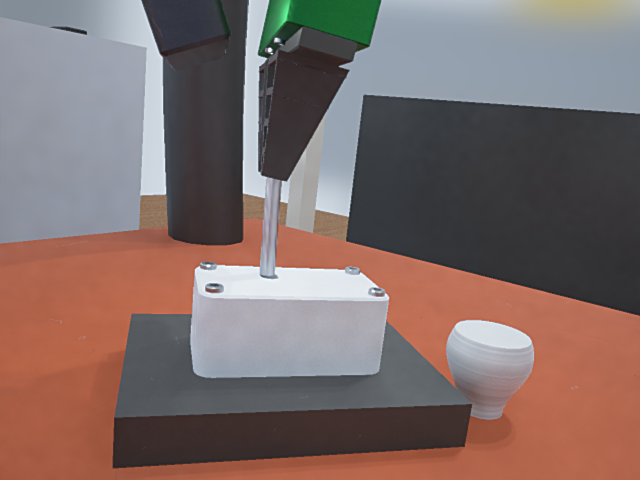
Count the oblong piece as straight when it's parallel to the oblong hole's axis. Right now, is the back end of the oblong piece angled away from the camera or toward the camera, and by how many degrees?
Away from the camera, 4 degrees

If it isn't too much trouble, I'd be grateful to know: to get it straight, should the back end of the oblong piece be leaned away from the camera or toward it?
Toward

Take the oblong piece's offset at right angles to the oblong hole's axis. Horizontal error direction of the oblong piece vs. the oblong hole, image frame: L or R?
L
